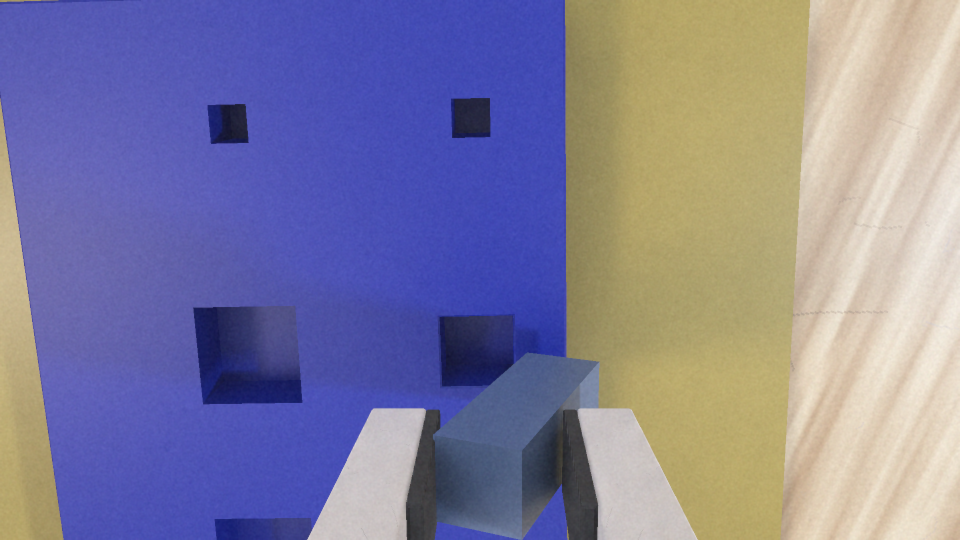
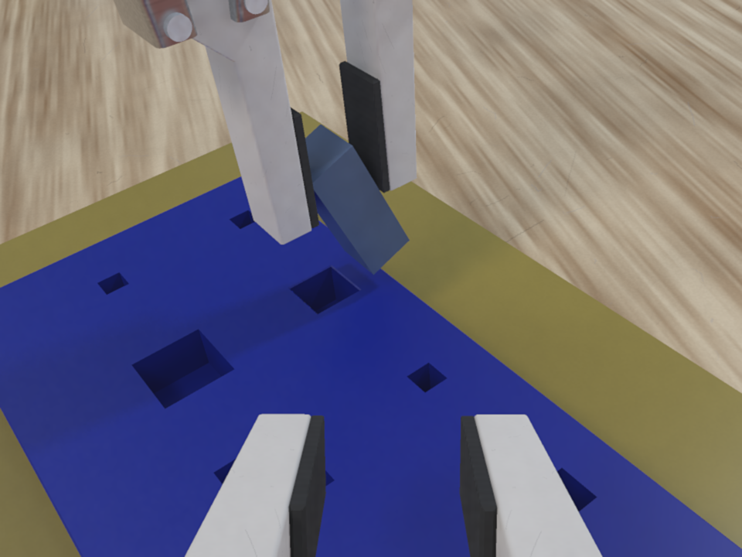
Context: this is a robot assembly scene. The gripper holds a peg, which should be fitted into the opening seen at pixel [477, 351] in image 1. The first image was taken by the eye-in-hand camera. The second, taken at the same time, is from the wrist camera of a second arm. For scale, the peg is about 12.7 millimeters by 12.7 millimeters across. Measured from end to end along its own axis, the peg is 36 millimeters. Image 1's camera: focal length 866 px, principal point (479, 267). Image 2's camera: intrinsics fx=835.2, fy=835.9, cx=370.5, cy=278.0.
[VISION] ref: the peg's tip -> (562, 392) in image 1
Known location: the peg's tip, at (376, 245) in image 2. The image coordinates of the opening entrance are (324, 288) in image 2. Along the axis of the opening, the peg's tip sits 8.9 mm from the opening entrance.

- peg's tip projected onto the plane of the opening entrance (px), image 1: (558, 374)
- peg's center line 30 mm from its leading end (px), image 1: (494, 467)
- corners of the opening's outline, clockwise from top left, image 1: (439, 317), (513, 315), (514, 385), (442, 387)
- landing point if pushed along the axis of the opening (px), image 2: (379, 272)
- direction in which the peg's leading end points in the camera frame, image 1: [0.40, -0.21, 0.89]
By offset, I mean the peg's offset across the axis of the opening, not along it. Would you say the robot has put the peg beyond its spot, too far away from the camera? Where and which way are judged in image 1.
Yes
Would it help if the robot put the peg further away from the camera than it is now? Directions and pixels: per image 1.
No
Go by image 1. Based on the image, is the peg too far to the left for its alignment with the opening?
No
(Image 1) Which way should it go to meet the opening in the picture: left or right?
Left
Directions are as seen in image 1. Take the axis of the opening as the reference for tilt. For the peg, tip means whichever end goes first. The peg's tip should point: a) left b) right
a
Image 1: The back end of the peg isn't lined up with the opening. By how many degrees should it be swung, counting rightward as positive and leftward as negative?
+22°
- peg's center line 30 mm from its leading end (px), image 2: (327, 171)
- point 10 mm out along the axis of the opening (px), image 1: (475, 370)
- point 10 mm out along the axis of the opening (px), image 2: (319, 258)
